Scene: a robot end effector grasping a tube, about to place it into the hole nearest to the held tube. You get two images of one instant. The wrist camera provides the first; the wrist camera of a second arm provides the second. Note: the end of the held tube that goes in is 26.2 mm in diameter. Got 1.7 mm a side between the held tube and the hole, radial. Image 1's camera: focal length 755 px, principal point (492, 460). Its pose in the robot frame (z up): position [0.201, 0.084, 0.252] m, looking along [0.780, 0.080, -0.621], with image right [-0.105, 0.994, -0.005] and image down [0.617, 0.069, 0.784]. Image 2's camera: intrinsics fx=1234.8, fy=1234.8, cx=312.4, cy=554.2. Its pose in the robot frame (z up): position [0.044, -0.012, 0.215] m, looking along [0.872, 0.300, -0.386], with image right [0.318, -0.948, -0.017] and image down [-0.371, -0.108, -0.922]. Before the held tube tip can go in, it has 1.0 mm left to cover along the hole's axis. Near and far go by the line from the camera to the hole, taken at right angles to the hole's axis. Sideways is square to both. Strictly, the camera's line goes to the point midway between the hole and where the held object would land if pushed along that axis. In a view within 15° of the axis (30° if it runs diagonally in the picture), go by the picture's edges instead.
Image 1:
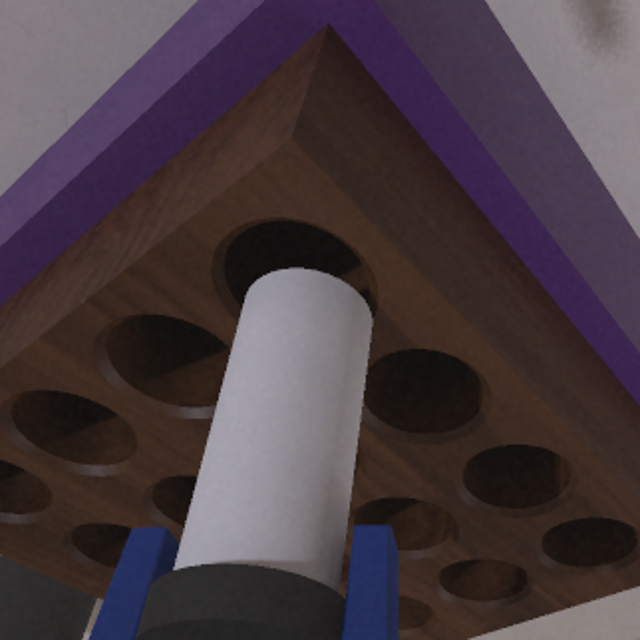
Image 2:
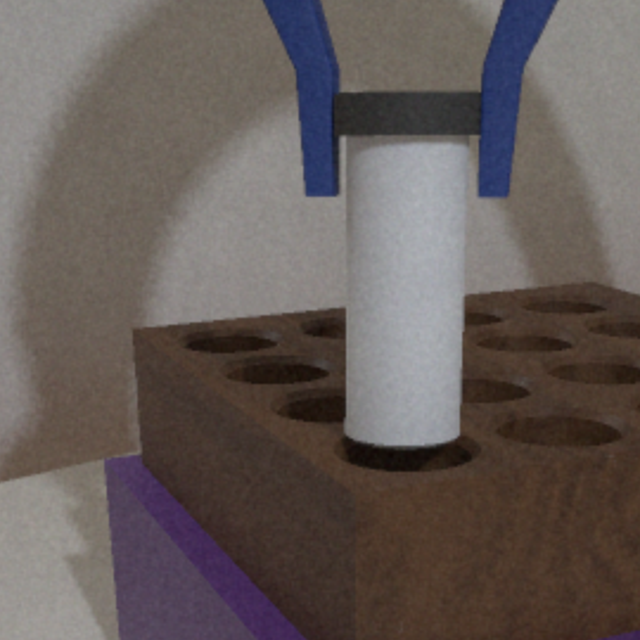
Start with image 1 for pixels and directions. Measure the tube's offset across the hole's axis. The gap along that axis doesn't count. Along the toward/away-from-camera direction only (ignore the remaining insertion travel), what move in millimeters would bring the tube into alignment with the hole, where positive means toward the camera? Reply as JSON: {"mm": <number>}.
{"mm": 5}
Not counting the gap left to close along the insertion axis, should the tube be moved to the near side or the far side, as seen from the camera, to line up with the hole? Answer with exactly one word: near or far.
near
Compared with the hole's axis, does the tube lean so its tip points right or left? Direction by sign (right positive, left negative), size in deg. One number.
-2
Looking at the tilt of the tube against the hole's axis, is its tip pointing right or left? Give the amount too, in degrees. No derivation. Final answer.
Left, 2°
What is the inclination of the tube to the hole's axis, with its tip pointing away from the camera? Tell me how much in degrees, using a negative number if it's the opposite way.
-4
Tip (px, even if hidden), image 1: (310, 313)
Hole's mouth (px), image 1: (296, 289)
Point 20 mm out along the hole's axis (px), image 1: (278, 357)
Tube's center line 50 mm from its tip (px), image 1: (270, 521)
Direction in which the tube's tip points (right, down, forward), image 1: [0.00, -0.82, 0.57]
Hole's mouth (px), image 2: (406, 448)
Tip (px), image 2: (402, 436)
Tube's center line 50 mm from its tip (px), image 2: (406, 212)
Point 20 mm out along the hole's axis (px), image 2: (407, 361)
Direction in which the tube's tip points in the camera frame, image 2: [0.01, 0.95, 0.32]
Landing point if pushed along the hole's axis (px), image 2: (402, 440)
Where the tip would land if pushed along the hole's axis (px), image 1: (310, 310)
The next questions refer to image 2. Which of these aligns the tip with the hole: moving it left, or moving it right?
Right
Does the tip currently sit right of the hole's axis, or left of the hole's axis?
Left
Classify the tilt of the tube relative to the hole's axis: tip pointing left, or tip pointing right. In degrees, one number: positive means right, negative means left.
0
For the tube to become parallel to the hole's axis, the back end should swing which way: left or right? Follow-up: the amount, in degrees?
0°
